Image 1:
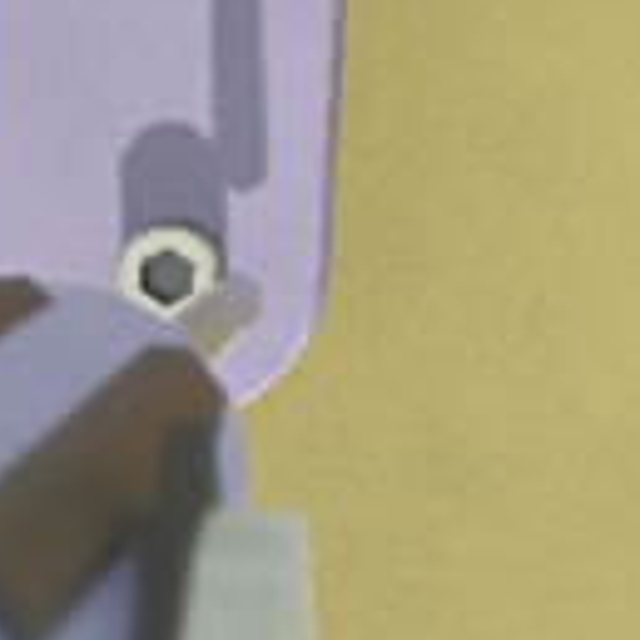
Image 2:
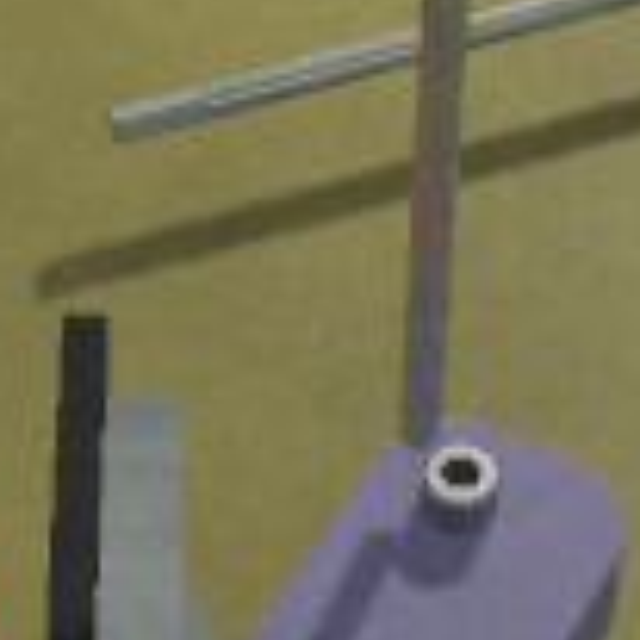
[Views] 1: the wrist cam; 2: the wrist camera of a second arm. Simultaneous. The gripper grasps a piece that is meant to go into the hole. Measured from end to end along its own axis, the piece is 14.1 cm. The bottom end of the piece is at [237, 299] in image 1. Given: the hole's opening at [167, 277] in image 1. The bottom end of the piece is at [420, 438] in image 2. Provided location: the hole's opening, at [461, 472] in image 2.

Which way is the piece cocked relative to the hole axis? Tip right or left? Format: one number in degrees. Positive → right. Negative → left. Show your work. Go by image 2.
Tip at [420, 438]
50 mm back along its center line: [442, 47]
If it were straight, that would be at [442, 47]
The difference has a component of 0.0 px left
At about 12.34 px/mm, that's 0.0 / 12.34 = 0.0 mm
Its back end leans asin(0.0 / 50) = 0° that way
So: 0
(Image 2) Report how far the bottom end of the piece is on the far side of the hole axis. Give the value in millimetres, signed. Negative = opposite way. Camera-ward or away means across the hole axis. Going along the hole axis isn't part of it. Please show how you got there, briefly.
Tip at [420, 438], hole at [461, 472]
Gap along the axis ≈ 0.8 mm
Pushed straight in, it lands at [419, 443]
Its miss has a component of 25.8 px farther from the camera
Scale that way ≈ 8.5 px/mm
Offset = 25.8 / 8.5 = 3.0 mm
So: 3.0
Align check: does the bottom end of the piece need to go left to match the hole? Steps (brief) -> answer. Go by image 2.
Tip at [420, 438], hole at [461, 472]
Gap along the axis ≈ 0.8 mm
Pushed straight in, it lands at [419, 443]
Its miss has a component of 43.1 px left
Scale that way ≈ 10.86 px/mm
Offset = 43.1 / 10.86 = 4.0 mm
So: No
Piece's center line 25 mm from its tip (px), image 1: [191, 342]
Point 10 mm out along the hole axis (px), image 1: [146, 292]
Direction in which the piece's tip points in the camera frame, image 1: [-0.08, -0.09, 0.99]
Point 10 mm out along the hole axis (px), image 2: [466, 402]
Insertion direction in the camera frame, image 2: [-0.03, 0.70, 0.71]
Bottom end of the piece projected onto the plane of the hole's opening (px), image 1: [238, 298]
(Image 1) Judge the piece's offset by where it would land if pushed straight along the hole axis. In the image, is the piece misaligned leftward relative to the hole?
No
